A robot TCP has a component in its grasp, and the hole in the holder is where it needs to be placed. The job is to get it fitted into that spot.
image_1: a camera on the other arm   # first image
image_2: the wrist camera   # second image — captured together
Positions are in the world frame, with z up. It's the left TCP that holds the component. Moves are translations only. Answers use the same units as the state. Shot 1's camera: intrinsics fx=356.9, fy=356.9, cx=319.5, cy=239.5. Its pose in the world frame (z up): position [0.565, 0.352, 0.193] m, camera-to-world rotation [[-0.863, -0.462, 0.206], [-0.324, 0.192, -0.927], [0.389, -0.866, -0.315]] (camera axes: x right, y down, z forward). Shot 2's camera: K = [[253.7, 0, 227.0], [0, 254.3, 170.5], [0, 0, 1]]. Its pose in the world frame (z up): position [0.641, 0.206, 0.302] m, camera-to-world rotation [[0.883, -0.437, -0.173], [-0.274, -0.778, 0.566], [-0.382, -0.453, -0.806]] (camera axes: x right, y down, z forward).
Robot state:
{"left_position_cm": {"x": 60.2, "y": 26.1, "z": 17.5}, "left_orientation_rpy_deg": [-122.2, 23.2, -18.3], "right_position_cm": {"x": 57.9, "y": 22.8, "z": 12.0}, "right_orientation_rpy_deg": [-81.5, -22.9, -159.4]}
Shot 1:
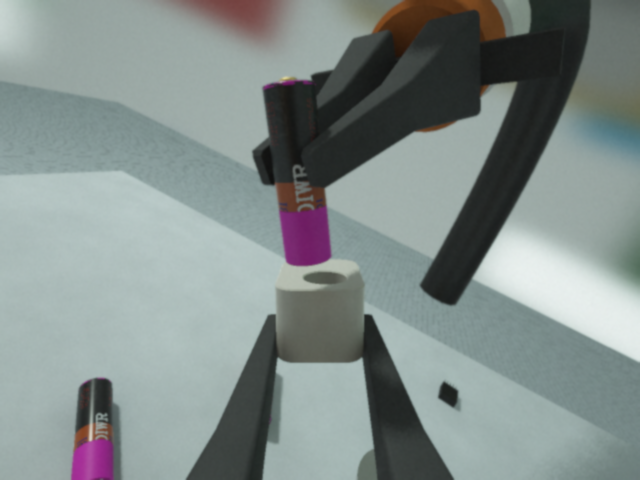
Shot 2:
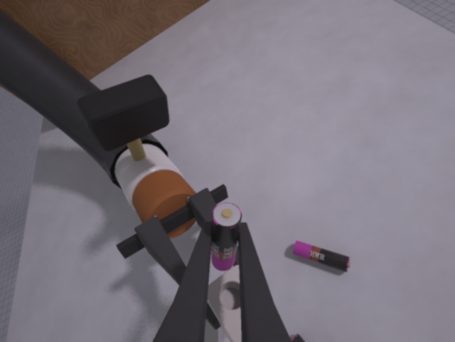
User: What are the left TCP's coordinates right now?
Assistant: {"x": 60.2, "y": 26.1, "z": 17.5}
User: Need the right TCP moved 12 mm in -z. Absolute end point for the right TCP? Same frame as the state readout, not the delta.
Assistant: {"x": 57.9, "y": 22.8, "z": 10.8}
